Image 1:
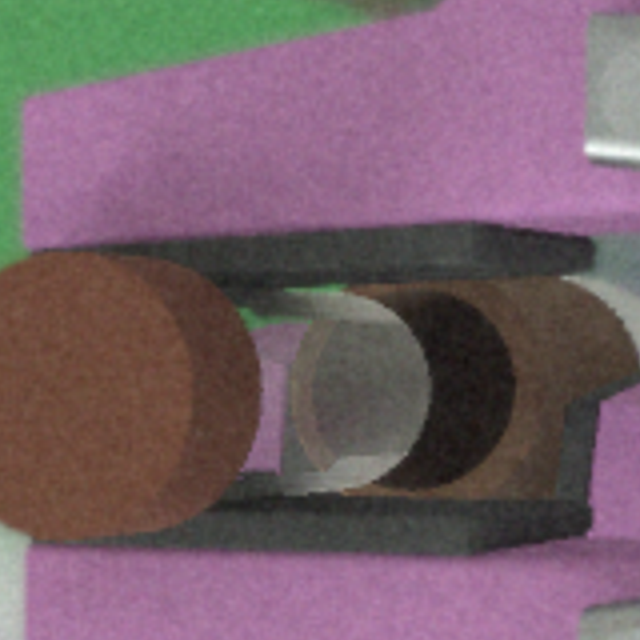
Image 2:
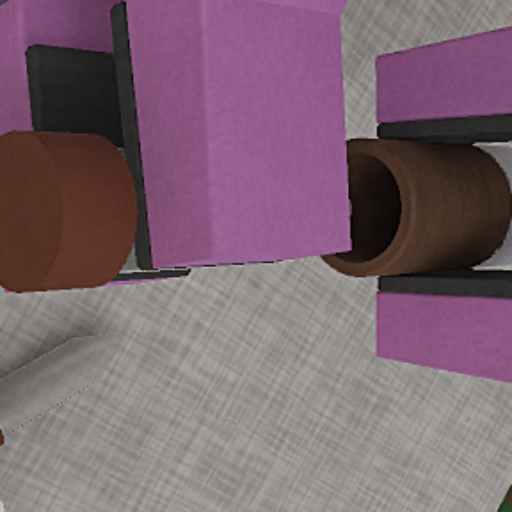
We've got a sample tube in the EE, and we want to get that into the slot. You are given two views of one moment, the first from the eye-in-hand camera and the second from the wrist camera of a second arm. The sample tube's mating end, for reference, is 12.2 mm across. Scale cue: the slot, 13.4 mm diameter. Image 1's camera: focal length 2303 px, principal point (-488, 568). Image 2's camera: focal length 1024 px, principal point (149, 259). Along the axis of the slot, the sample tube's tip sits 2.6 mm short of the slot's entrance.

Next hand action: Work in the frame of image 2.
It's lined up and straight, so push it straight in.
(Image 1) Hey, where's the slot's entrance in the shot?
(411, 390)
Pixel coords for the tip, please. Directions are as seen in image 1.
(396, 390)
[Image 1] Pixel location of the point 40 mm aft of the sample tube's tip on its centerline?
(111, 395)
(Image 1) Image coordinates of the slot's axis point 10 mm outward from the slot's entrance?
(352, 391)
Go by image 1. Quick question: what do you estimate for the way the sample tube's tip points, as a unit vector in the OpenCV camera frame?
[0.66, -0.06, 0.75]
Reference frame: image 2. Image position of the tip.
(341, 208)
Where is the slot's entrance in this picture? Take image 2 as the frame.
(355, 207)
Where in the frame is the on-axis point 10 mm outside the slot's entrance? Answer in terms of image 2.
(300, 208)
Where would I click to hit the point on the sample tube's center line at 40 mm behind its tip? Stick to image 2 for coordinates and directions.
(69, 211)
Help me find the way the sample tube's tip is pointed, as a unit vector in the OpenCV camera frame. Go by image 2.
[0.76, -0.04, 0.65]
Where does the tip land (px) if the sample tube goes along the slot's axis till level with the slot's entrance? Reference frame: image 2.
(355, 207)
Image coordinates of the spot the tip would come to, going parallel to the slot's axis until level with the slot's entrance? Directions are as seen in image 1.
(411, 390)
